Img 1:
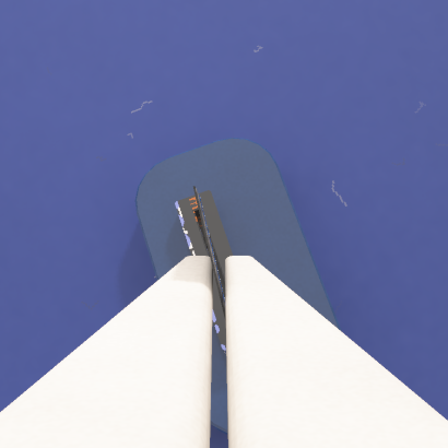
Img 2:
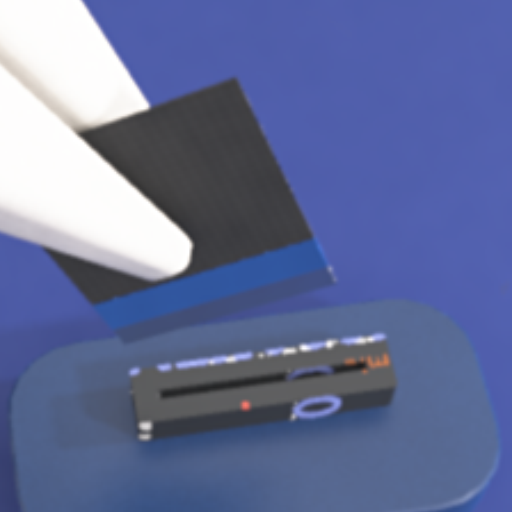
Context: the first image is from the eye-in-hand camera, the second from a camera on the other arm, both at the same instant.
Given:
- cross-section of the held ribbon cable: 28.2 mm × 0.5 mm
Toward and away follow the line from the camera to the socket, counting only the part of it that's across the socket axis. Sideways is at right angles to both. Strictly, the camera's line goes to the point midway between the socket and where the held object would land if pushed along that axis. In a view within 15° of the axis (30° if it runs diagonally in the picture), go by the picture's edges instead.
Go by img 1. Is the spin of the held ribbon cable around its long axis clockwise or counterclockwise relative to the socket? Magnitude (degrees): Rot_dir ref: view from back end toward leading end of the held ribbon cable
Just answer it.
5° clockwise
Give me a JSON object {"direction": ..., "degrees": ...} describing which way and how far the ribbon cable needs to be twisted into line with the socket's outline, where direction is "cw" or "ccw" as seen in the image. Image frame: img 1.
{"direction": "ccw", "degrees": 5}
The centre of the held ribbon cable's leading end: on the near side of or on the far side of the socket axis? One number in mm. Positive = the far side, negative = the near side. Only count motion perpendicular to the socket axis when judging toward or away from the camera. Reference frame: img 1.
-5.8
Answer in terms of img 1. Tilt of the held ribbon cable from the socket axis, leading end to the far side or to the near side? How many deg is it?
22° to the far side
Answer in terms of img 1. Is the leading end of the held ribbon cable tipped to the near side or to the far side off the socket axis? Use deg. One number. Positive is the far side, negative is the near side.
22
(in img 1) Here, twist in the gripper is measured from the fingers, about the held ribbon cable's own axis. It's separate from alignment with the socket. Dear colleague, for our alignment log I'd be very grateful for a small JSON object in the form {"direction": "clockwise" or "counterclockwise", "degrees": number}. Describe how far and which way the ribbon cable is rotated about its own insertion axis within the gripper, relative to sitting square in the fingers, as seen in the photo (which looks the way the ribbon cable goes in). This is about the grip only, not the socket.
{"direction": "counterclockwise", "degrees": 13}
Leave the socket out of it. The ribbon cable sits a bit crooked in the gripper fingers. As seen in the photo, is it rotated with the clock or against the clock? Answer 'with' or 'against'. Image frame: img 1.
against
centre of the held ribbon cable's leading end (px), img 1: [215, 267]
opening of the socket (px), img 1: [216, 267]
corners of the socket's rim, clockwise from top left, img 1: [194, 210], [199, 208], [240, 327], [233, 329]
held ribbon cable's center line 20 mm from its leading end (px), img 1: [216, 273]
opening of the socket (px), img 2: [263, 378]
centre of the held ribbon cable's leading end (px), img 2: [227, 313]
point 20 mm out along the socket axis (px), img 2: [274, 289]
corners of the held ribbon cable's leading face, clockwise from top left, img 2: [129, 339], [330, 282], [331, 285], [129, 343]
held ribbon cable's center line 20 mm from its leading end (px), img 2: [167, 224]
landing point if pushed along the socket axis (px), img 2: [222, 385]
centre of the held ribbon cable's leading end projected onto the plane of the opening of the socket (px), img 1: [225, 291]
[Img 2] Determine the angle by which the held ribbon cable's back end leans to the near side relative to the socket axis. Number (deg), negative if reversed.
7
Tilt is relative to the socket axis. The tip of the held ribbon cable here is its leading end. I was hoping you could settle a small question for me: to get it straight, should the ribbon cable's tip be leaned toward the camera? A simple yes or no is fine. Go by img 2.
Yes
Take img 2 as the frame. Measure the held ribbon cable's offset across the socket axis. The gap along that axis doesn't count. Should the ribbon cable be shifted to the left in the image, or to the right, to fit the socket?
It should be shifted to the right.
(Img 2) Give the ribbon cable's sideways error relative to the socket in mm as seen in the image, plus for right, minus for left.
-5.6 mm
